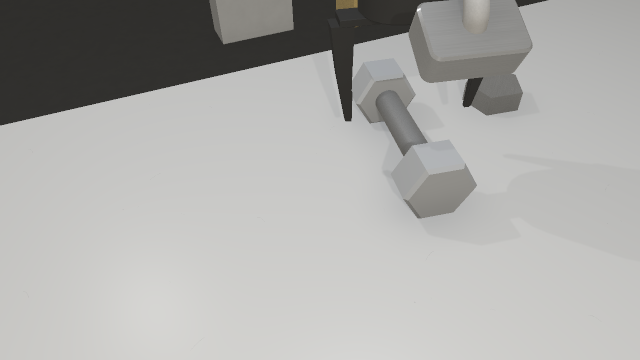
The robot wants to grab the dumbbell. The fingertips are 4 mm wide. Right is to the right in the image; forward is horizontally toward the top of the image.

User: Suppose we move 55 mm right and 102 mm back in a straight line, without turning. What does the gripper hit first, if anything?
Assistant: Nothing
